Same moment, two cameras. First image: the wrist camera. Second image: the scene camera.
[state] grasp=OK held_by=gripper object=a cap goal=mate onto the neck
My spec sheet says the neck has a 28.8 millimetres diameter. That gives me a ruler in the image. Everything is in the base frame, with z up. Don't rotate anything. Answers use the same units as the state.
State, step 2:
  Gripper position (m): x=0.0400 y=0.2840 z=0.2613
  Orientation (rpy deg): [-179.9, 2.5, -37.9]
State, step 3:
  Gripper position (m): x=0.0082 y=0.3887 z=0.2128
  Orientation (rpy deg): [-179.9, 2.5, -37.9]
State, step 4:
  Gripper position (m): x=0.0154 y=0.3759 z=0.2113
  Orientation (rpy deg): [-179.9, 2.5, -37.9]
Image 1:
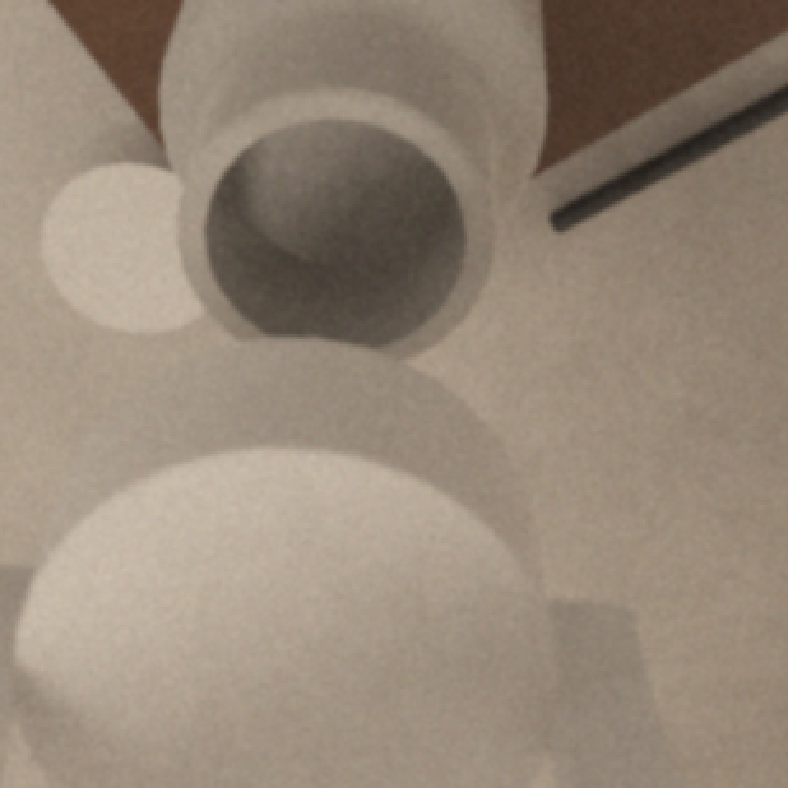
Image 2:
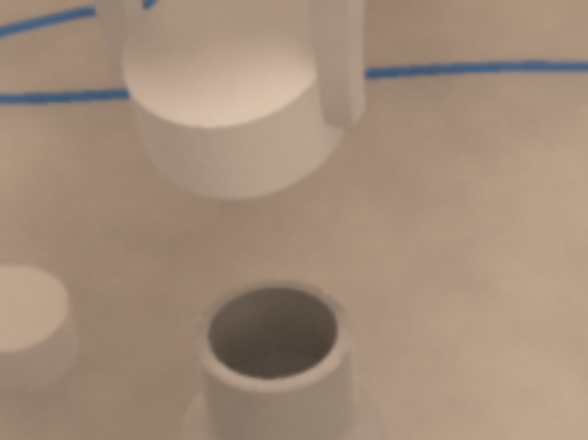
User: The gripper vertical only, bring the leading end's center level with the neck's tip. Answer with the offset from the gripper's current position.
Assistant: x=0.0000 y=0.0000 z=-0.0490

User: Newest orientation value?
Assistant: [-179.9, 2.5, -37.9]

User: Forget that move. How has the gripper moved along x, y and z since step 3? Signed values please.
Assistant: x=0.0072 y=-0.0128 z=-0.0015
